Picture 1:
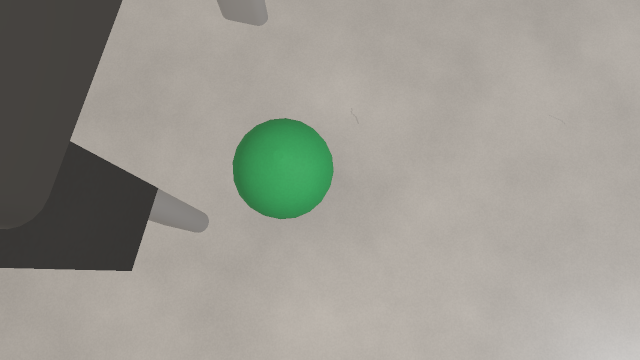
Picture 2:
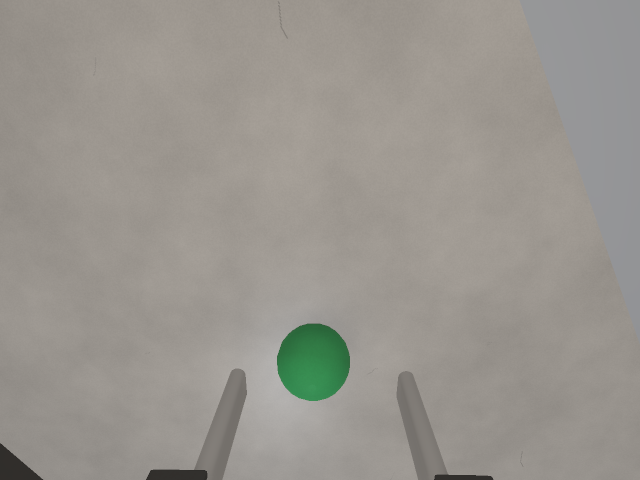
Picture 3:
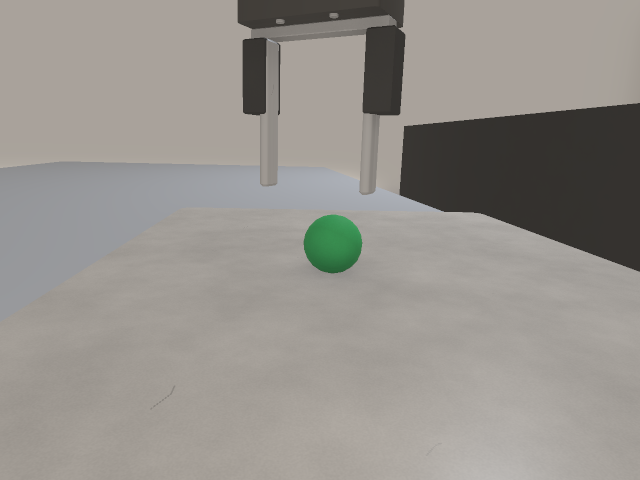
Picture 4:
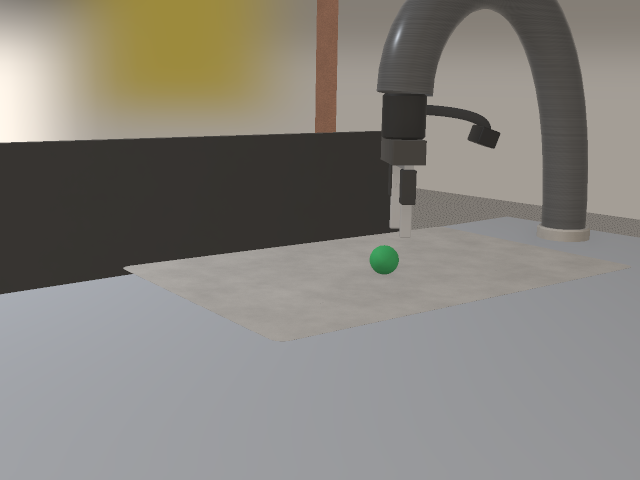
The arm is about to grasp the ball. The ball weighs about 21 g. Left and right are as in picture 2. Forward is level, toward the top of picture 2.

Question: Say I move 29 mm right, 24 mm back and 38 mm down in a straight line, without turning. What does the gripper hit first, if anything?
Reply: The ball
